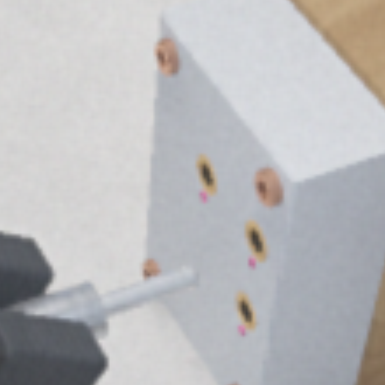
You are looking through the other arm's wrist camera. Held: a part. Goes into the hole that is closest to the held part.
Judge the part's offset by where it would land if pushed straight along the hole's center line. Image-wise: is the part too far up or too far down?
Too far down
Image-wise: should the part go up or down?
Up
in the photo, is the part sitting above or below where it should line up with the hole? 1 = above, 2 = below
2
